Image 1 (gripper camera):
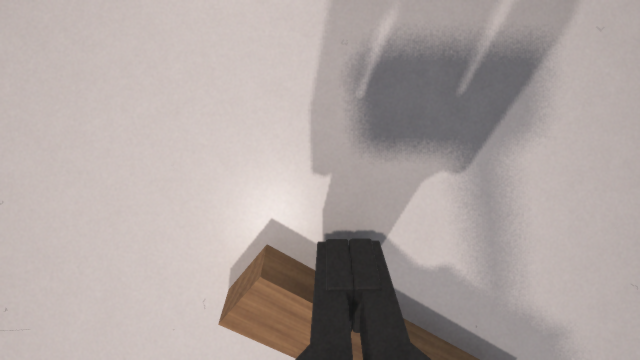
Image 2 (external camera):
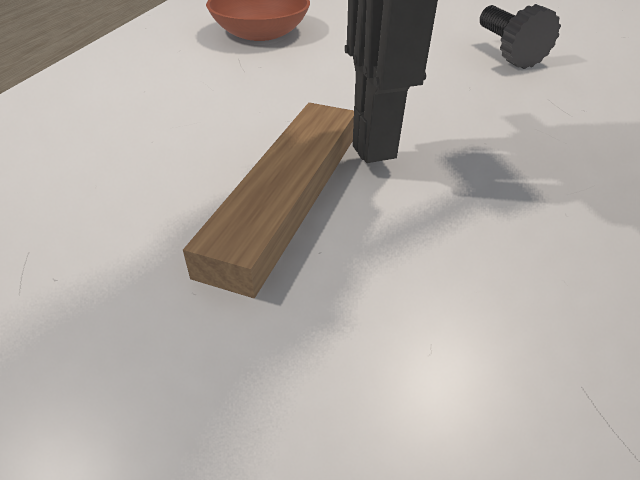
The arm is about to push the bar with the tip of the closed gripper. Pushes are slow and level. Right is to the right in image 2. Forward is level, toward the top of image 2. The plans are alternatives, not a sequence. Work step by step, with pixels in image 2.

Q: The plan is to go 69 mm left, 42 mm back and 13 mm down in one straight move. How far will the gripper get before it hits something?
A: Path of the gripper's tip: [374, 150] to [256, 209]
Height above the table: 10 mm to -3 mm
After 9 mm, a finger hits the bar at [341, 133].
Answer: About 9 mm

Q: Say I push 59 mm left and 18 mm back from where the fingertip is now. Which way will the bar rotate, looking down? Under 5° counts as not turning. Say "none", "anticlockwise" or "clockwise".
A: Center of mass: [286, 181]
Path: [374, 150] to [277, 165]
Looking along the push, its line passes 17 mm right of the center of mass.
Pushing on the right turns it counterclockwise.
Answer: anticlockwise

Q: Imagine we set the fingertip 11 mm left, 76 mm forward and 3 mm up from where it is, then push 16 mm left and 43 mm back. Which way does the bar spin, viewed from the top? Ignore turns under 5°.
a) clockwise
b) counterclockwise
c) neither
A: Center of mass: [286, 181]
Path: [350, 91] to [329, 120]
The line of the push goes through the center of mass.
That leaves almost no lever to turn it.
Answer: c

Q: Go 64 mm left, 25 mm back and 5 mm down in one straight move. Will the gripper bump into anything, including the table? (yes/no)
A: Path of the gripper's tip: [374, 150] to [267, 180]
Height above the table: 10 mm to 5 mm
After 7 mm, a finger hits the bar at [342, 131].
Answer: yes
